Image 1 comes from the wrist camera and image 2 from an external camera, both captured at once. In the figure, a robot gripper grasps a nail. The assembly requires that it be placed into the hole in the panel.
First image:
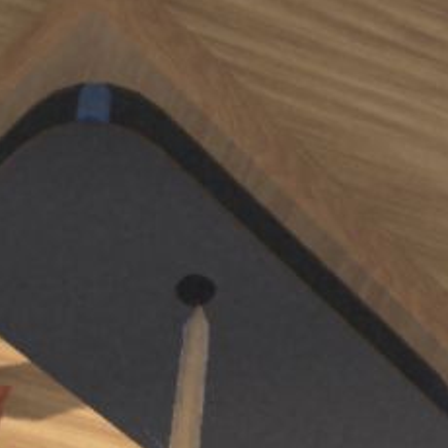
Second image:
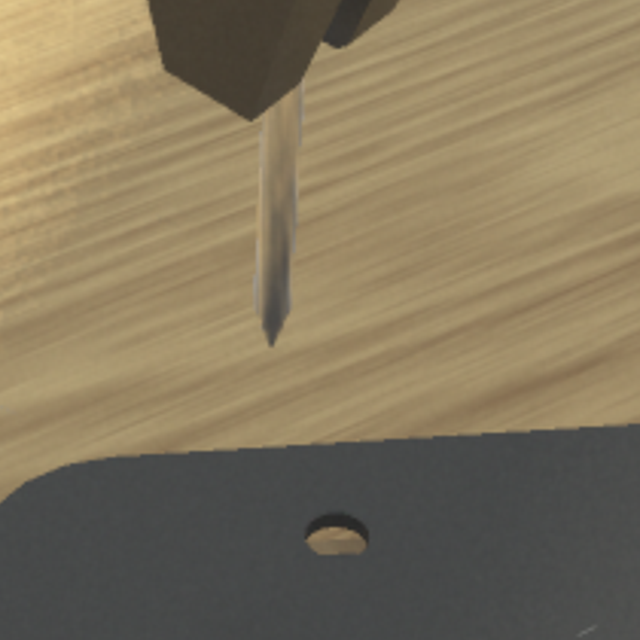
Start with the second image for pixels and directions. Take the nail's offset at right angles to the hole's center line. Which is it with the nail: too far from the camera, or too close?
Too far from the camera, 4.9 mm.

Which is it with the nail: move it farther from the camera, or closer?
Move it closer to the camera, 4.9 mm.

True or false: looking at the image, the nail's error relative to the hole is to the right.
False

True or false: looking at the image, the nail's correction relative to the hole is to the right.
True

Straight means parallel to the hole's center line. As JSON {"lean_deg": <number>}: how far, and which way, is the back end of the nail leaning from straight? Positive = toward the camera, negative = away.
{"lean_deg": 6}

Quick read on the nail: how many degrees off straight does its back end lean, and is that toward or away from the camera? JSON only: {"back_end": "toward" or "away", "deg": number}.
{"back_end": "toward", "deg": 6}
